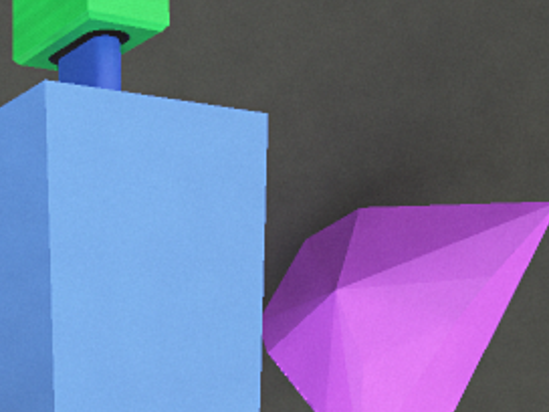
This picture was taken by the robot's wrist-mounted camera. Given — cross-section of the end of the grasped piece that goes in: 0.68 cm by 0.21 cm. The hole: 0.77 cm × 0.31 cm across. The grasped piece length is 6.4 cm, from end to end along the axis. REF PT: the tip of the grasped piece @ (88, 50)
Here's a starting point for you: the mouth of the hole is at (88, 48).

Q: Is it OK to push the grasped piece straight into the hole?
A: Yes. It's lined up and straight, so push it straight in.

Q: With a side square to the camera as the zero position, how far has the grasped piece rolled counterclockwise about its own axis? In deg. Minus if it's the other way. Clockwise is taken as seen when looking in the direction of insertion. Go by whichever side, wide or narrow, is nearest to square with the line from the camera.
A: -30
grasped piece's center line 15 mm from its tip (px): (92, 258)
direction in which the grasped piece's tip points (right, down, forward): [-0.01, -1.00, 0.08]
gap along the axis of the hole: 0 mm
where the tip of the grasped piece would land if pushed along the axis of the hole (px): (88, 48)
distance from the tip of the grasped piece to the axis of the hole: 0 mm
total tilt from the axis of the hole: 0°
